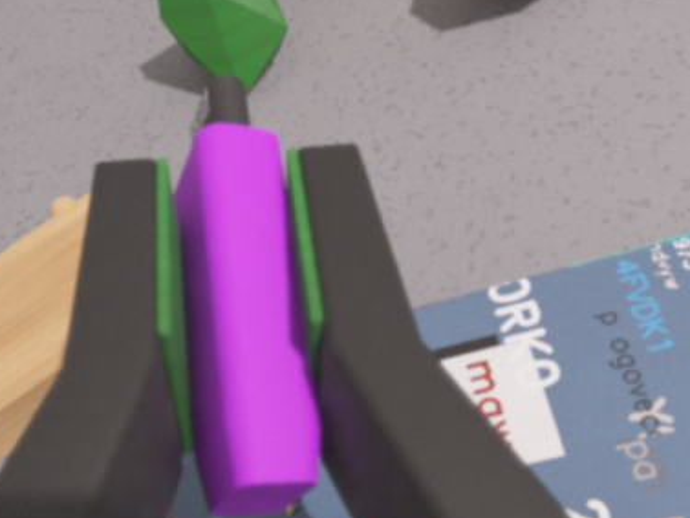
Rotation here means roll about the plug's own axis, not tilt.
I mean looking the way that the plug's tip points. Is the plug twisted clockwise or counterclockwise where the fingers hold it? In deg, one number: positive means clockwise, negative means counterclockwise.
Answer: 19
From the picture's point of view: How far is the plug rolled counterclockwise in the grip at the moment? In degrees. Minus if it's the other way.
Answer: -19
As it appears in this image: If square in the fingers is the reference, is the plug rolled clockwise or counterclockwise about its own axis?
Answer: Clockwise
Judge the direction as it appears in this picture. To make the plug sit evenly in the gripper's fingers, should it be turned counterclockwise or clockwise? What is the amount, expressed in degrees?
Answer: Counterclockwise, 19 degrees
